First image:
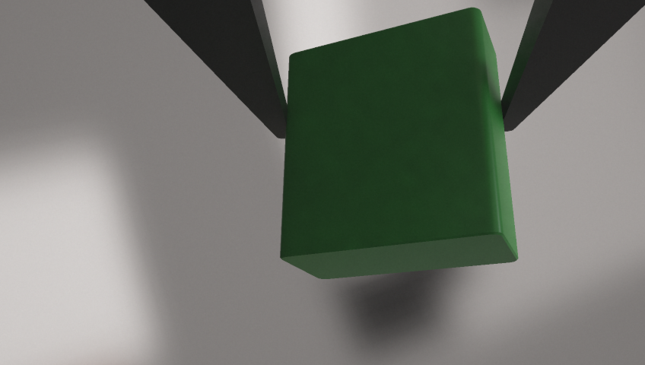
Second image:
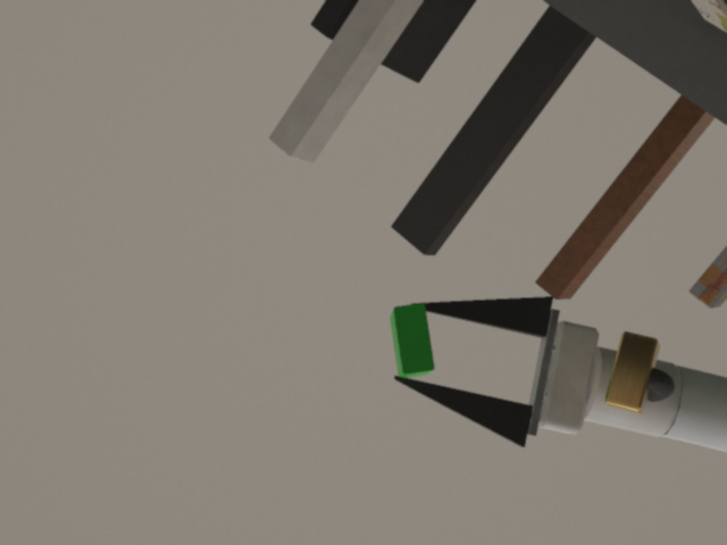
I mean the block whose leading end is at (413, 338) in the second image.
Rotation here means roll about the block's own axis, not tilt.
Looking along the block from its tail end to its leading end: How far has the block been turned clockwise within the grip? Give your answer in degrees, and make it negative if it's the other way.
20.4
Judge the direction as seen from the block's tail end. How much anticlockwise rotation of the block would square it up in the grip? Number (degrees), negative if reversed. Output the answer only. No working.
20.4
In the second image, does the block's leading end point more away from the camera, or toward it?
Toward
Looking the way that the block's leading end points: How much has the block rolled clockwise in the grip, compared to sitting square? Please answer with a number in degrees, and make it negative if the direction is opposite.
20.4
